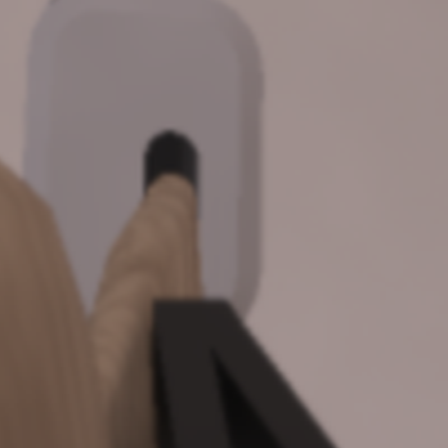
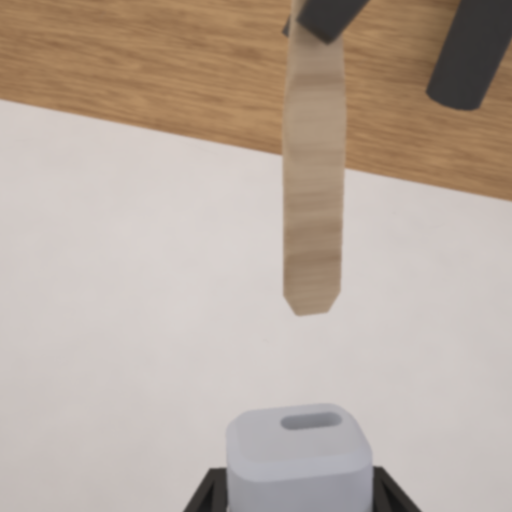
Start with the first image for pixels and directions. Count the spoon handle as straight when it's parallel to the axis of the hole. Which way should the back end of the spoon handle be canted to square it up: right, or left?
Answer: It should be canted right.
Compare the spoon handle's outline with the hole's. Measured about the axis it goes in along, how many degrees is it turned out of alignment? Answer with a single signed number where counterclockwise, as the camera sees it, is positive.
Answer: +5 degrees
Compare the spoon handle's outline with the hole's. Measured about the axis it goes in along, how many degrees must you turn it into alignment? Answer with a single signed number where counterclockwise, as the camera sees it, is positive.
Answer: -5 degrees
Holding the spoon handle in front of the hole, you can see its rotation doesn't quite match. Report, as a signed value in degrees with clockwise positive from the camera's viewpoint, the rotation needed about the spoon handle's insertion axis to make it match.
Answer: +5 degrees
